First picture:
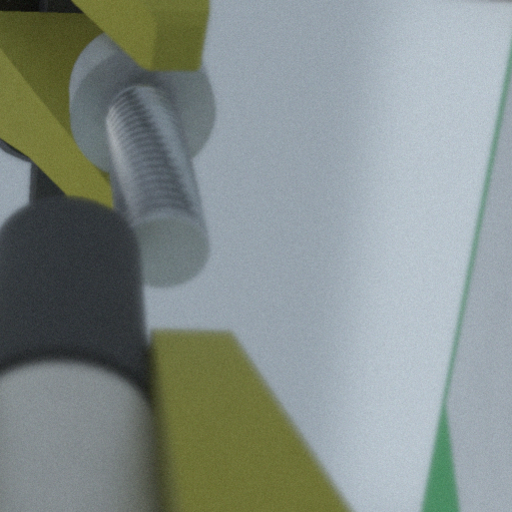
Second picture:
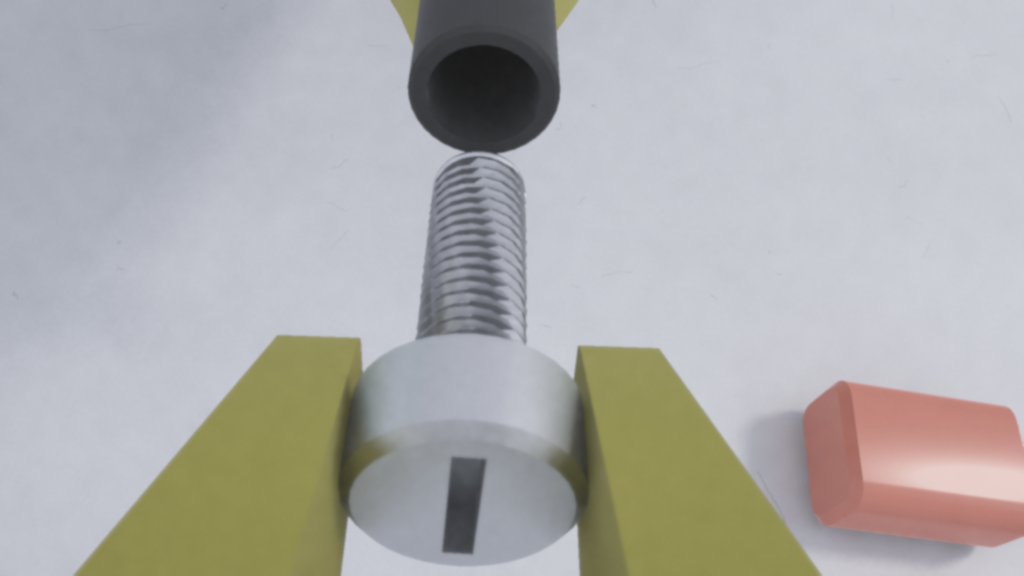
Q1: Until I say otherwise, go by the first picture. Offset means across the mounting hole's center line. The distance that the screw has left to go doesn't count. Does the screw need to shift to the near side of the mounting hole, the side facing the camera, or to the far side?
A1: near

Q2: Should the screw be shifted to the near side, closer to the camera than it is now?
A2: Yes

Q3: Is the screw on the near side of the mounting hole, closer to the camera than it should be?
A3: No

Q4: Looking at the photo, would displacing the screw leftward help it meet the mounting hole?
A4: Yes

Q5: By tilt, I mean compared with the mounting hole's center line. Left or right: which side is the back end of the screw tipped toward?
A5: Left

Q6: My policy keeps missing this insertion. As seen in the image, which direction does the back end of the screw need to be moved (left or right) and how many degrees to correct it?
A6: Right, 2 degrees
